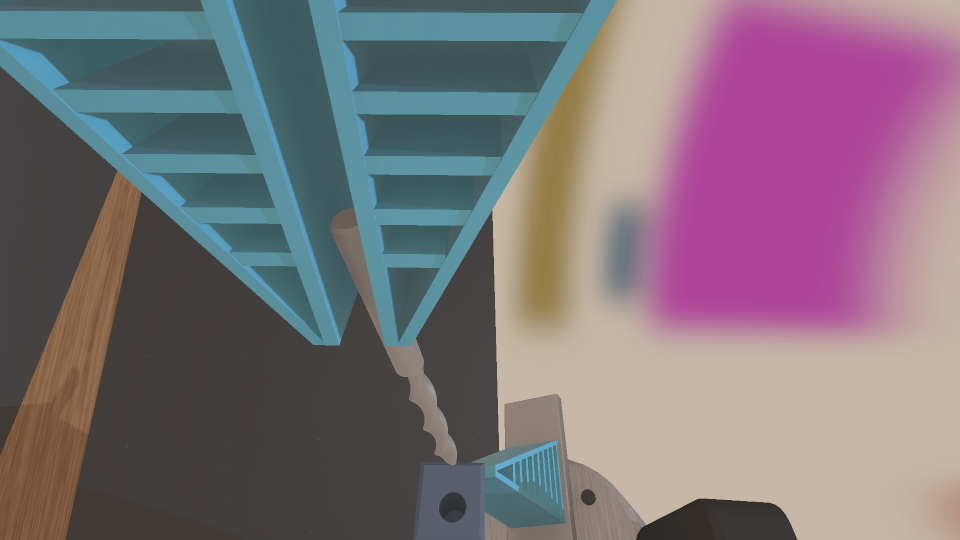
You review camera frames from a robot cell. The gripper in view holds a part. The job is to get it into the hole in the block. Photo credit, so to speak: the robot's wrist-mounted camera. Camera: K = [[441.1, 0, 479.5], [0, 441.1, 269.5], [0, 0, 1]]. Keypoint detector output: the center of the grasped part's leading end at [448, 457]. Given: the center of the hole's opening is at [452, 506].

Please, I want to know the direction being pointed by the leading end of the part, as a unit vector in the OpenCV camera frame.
[0.11, 0.70, 0.71]
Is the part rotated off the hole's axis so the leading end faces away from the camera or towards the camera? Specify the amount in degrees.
Towards, 3.4°
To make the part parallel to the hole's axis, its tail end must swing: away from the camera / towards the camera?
Towards
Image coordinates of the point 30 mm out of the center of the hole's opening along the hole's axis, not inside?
[444, 458]
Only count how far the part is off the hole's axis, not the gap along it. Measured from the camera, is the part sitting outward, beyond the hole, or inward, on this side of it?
Outward
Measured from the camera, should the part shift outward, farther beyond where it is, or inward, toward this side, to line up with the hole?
Inward
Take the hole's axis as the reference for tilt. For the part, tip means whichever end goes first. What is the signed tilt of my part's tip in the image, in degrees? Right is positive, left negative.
5.9°
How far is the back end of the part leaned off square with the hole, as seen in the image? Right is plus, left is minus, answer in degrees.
-5.9°
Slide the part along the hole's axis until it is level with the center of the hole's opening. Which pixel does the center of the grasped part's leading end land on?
[451, 481]
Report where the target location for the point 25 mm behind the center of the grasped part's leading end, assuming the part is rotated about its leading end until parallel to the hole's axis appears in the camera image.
[439, 402]
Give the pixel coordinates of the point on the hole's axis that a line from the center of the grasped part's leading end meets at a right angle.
[448, 485]
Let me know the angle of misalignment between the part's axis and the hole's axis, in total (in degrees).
6.8°
